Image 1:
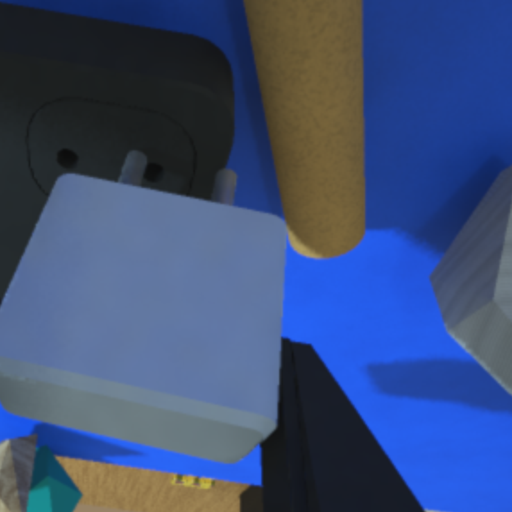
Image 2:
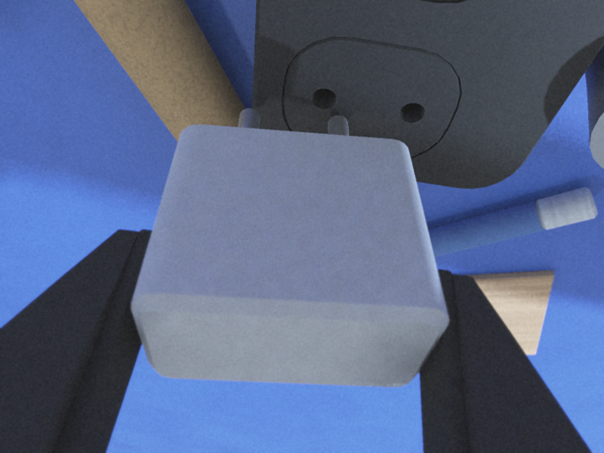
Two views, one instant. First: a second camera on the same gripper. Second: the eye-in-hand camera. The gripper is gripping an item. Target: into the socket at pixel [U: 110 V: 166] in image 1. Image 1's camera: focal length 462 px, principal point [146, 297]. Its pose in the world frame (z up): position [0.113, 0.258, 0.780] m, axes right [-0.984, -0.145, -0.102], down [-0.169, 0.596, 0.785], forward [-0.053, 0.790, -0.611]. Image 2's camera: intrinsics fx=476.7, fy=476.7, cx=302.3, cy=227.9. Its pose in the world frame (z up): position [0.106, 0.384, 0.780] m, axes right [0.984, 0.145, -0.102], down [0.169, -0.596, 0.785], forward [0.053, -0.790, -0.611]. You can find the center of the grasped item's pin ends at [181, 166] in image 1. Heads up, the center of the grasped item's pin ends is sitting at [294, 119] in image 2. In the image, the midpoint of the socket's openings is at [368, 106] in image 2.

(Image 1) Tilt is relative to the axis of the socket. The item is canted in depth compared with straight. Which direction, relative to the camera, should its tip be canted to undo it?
Away from the camera
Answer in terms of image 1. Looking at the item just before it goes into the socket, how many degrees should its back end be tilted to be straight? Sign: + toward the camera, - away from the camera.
+5.4°
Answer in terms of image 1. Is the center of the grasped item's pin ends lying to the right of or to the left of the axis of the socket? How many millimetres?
Right, 15.0 mm
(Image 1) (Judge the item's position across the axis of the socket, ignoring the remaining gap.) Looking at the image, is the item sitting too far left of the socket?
No
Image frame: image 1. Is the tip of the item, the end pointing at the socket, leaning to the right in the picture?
Yes
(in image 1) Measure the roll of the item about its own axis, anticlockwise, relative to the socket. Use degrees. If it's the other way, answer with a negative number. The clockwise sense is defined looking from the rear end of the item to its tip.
1.5
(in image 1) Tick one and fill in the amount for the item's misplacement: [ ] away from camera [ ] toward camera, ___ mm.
Toward camera, 5.0 mm
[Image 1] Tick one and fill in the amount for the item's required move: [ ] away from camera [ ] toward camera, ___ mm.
Away from camera, 5.0 mm
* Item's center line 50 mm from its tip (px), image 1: [128, 387]
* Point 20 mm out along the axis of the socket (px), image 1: [95, 229]
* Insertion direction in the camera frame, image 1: [0.10, -0.79, 0.61]
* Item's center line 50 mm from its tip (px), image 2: [289, 319]
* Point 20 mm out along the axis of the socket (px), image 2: [366, 173]
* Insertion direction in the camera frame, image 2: [0.10, -0.79, 0.61]
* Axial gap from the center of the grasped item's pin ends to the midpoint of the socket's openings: 2.4 mm
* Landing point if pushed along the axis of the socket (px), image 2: [295, 112]
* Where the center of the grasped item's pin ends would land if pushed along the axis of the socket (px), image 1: [182, 159]
